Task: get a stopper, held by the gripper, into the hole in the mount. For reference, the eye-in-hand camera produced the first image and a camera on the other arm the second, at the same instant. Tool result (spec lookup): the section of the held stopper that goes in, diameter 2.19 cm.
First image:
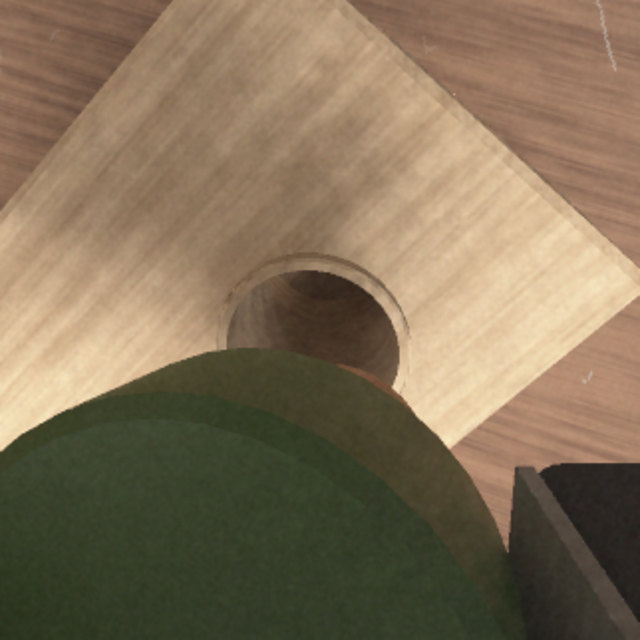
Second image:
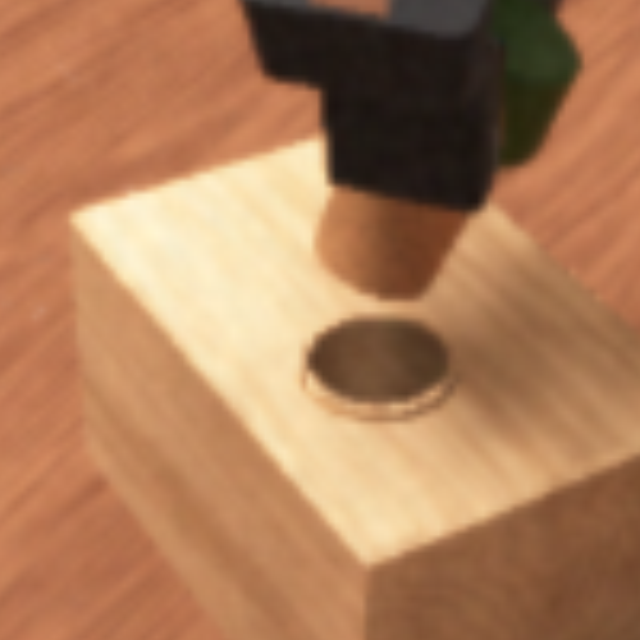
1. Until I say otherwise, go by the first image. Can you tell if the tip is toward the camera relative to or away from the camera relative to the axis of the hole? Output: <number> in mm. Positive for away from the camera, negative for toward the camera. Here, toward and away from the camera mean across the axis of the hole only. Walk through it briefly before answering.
The first image: tip at (335,460), hole at (311,351)
The second image: tip at (372,261), hole at (377,359)
Let g be the gap along the axis, d the offset away from the first image's camera, and s the offset to the right in the first image
s ≈ 4.0 mm
In the first image it looks 10.1 mm out along the axis: 0.46 g + 0.88 d - 0.04 s = 10.1
In the second image it looks 14.7 mm out along the axis: 0.78 g + 0.2 d - 0.59 s = 14.7
Solving: g = 21.8 mm, d = 0.3 mm
So: 0.3

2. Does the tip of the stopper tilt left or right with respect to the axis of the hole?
right

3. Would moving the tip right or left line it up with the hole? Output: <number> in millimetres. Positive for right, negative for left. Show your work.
Tip at (335,460), hole at (311,351)
Gap along the axis ≈ 21.8 mm
Pushed straight in, it lands at (341,357)
Its miss has a component of 30.8 px right
Scale that way ≈ 7.72 px/mm
Offset = 30.8 / 7.72 = 4.0 mm
So: -4.0

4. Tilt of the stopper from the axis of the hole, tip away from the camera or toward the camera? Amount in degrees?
18° away
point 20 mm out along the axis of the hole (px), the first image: (297,442)
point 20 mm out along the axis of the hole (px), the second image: (381,257)
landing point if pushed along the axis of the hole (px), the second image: (367,373)

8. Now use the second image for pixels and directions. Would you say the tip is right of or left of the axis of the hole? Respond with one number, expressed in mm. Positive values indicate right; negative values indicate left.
-1.5

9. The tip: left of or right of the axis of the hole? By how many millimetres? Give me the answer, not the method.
1.5 mm left
